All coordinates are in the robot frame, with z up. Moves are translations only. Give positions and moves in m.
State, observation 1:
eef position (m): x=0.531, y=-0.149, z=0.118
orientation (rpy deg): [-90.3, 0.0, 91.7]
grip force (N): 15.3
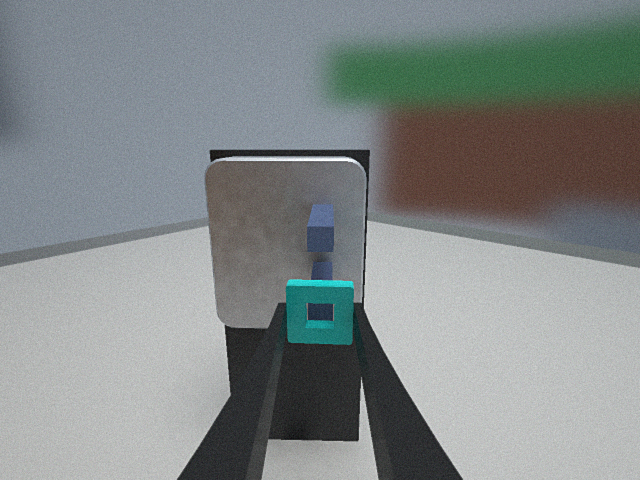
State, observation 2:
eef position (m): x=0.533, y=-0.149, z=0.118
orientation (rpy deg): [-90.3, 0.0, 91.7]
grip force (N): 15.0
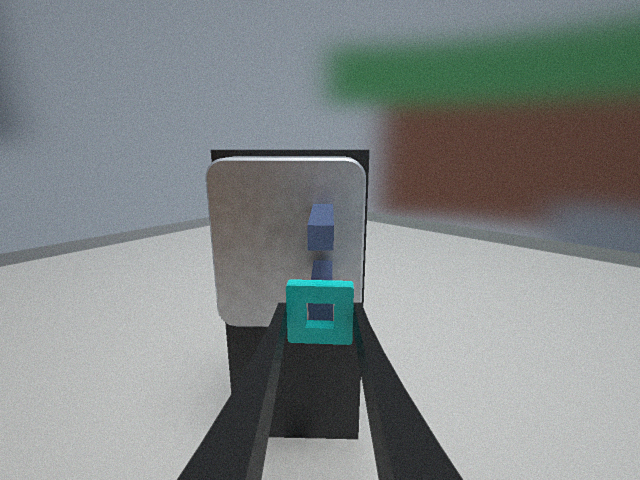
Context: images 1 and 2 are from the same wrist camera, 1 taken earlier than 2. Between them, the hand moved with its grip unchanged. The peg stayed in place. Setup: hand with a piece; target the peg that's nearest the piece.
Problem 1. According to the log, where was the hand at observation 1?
x=0.531, y=-0.149, z=0.118
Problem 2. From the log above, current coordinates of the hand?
x=0.533, y=-0.149, z=0.118
